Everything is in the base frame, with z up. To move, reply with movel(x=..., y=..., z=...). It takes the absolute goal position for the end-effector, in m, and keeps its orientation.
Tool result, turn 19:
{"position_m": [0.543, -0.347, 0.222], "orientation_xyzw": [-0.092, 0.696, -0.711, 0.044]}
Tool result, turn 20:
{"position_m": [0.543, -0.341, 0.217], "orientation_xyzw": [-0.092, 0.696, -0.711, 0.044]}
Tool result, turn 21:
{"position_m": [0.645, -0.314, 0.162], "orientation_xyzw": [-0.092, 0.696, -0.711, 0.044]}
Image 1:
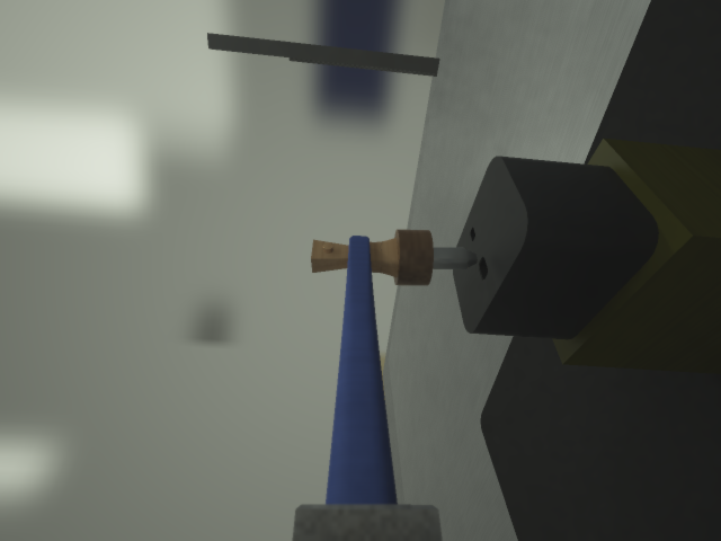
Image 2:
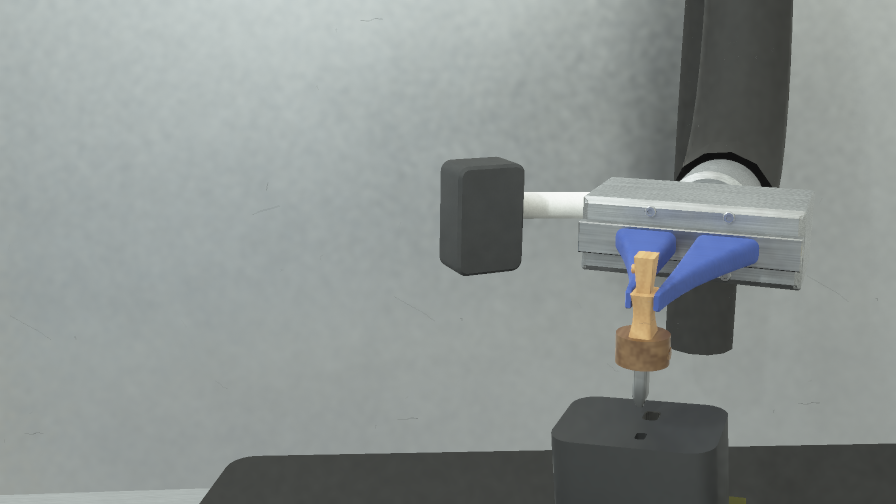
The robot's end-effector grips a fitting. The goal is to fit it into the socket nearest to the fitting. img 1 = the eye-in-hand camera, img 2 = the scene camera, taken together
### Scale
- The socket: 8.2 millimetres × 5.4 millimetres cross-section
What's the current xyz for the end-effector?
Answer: [0.645, -0.314, 0.162]
